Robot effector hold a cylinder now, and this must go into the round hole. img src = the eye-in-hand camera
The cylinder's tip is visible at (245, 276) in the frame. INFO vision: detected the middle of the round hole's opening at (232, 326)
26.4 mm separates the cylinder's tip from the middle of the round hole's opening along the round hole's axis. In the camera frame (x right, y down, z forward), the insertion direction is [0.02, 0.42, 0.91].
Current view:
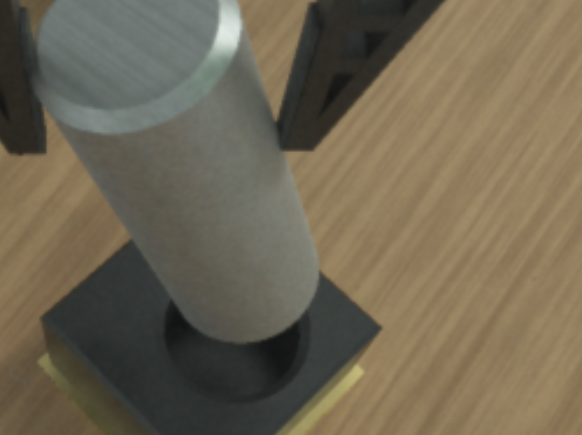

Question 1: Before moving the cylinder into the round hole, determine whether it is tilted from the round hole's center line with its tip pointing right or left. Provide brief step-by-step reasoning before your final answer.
Tip at (245, 276)
50 mm back along its center line: (179, 138)
If it were straight, that would be at (284, 148)
The difference has a component of 104.5 px left
At about 7.05 px/mm, that's 104.5 / 7.05 = 14.8 mm
Its back end leans asin(14.8 / 50) = 17° that way, so its tip points right
Final answer: right
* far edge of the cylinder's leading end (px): (262, 221)
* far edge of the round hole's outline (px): (250, 266)
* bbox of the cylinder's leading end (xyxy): [185, 220, 309, 336]
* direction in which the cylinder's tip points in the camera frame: [0.31, 0.45, 0.83]
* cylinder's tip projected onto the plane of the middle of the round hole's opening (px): (232, 322)
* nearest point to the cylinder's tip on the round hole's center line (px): (246, 282)
